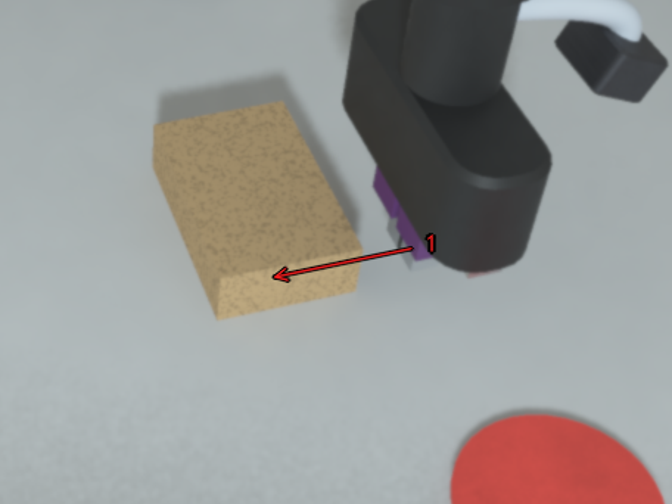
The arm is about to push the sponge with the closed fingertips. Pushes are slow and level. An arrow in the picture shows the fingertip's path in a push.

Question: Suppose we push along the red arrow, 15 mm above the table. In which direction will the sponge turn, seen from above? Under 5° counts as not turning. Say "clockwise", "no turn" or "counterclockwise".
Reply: clockwise
